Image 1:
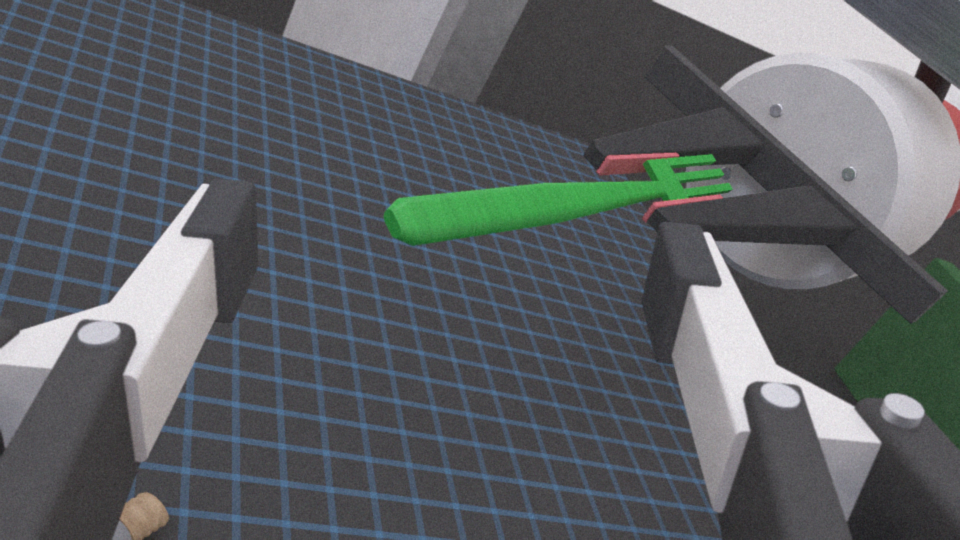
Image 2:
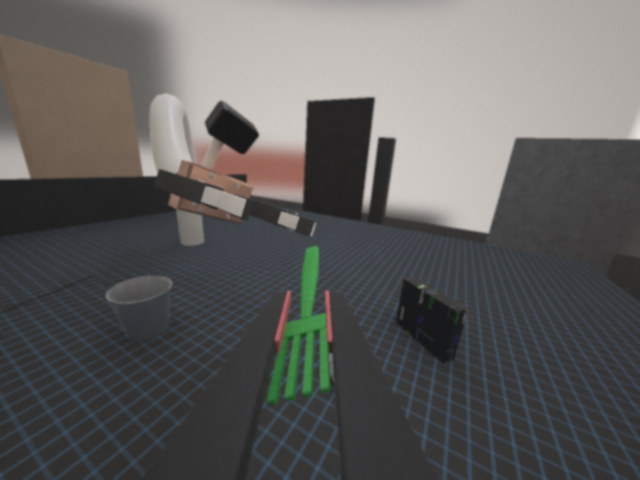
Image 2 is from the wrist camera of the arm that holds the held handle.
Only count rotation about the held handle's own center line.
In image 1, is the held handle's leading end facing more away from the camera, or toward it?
toward
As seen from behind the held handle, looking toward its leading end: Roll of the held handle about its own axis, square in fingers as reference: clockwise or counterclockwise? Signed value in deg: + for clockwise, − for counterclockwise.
-16.0
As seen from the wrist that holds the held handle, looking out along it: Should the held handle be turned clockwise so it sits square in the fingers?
yes
